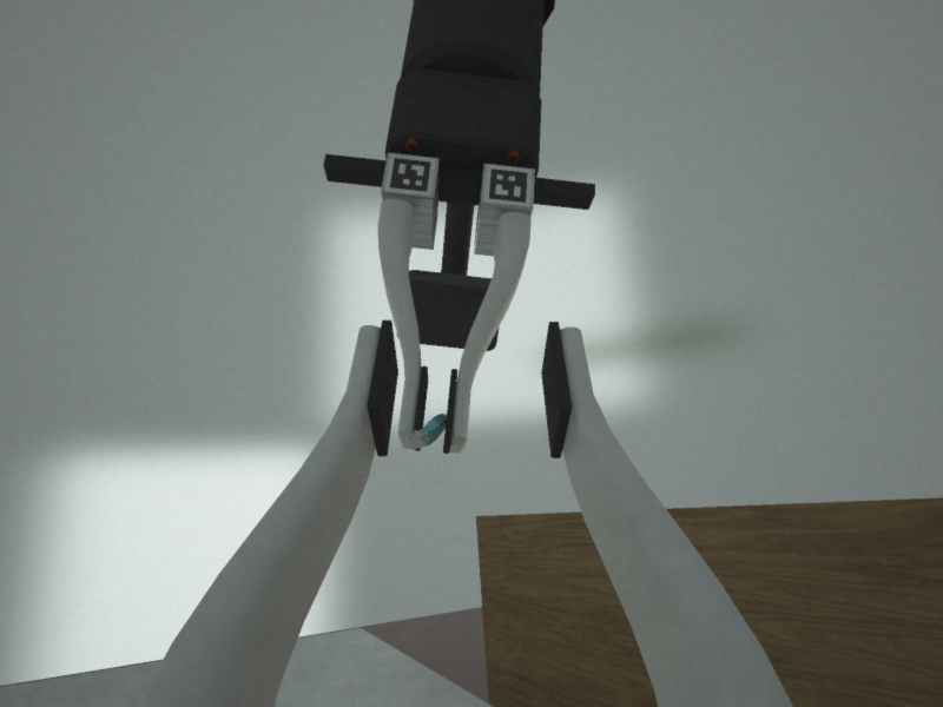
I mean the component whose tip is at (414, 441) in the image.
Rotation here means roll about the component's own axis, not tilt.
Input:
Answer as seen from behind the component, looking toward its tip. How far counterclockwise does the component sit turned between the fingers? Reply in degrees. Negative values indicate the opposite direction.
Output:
26
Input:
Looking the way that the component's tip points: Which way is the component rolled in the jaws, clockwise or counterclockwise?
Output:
counterclockwise
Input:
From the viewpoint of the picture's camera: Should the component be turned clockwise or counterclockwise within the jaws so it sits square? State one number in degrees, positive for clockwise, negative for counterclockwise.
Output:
-26
